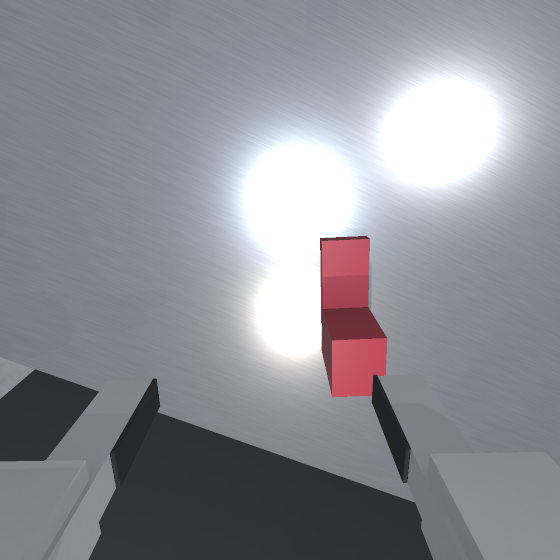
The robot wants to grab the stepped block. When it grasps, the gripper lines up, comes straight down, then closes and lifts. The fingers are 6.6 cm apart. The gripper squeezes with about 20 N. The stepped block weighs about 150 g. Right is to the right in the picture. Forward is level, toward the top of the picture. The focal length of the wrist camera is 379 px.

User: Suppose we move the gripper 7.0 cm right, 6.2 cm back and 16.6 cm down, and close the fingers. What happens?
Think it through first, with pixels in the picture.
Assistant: Open fingertips: (321, 337) and (406, 335)
Their height above the table: 5.3 cm
Way in: clear.
The fingers overlap it by 2.1 cm from their tips.
Width at the pads: 3.9 cm
Once gripped, the pads press on it head-on.
Weight: about 150 g
Center of mass: (348, 331), 0.5 cm horizontally from the middle of where it's gripped
The pads can hold that.
Answer: It's held firmly, and lifts cleanly.

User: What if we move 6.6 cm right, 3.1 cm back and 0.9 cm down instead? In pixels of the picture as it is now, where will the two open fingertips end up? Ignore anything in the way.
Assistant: (359, 451) and (544, 448)
